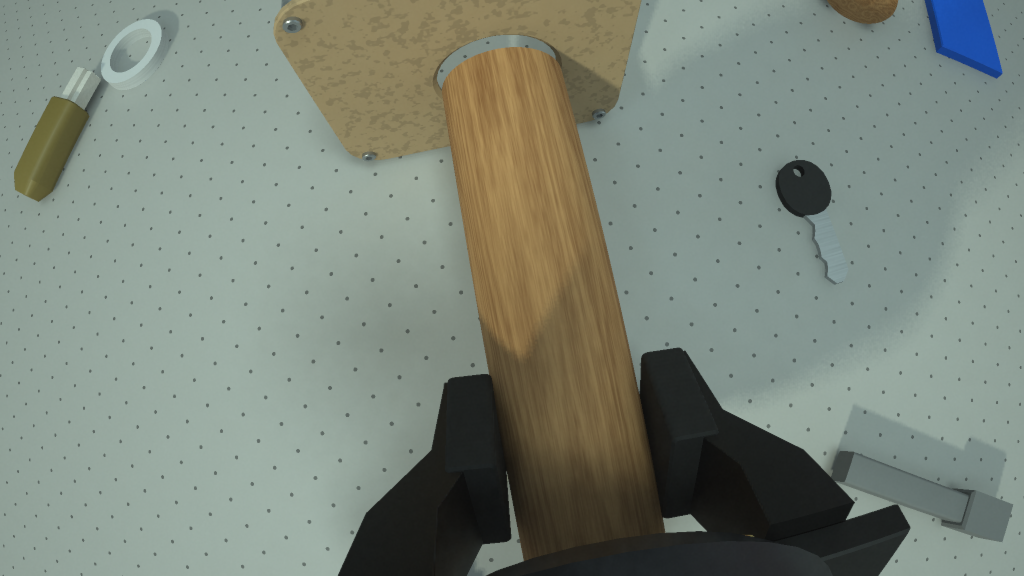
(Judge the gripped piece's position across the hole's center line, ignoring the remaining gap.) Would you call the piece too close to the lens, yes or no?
Yes
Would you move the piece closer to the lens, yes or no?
No
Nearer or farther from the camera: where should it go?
farther
